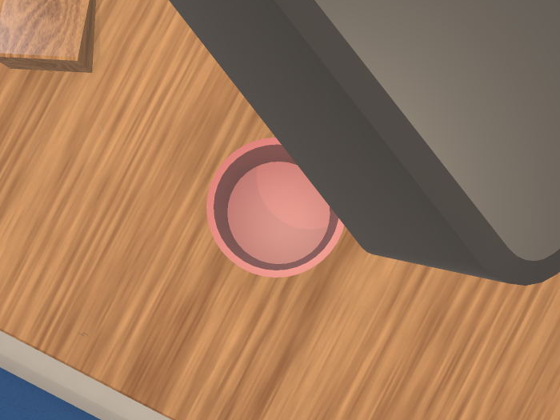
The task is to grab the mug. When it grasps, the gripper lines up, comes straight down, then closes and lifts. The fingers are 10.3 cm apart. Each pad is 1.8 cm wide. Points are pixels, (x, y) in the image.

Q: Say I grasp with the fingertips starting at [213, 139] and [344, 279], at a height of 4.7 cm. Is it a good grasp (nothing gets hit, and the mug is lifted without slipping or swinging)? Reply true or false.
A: true
